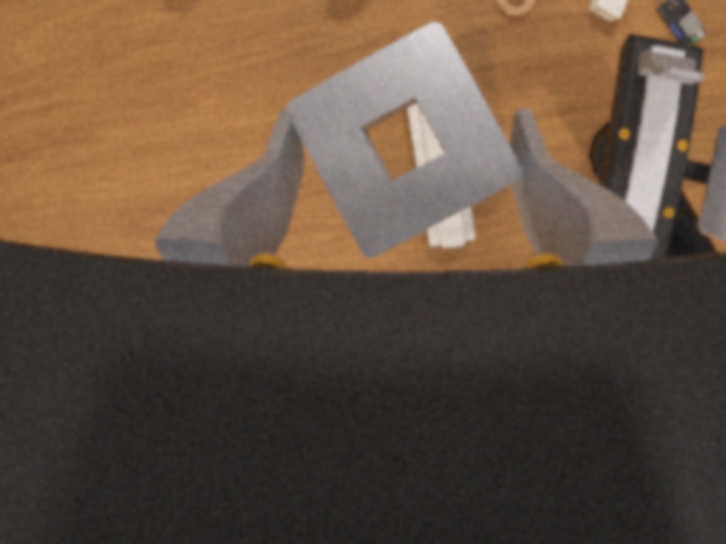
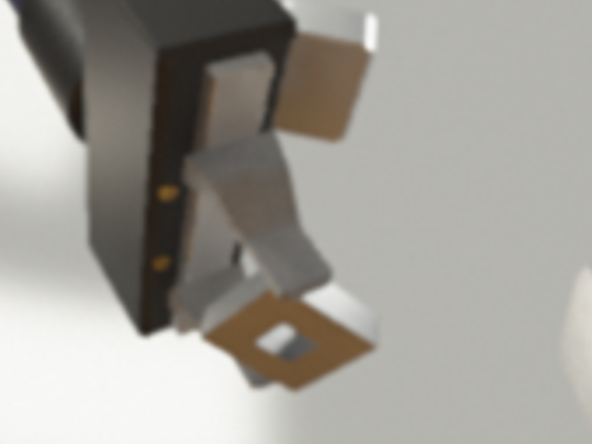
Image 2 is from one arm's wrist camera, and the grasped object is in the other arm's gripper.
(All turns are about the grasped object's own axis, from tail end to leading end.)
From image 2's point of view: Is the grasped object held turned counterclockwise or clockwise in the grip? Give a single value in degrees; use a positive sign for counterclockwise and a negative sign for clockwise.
-28

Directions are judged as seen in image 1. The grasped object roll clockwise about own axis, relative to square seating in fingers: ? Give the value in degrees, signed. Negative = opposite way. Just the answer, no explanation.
-28

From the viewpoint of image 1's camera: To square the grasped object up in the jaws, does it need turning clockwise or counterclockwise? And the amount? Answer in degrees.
Clockwise, 28 degrees
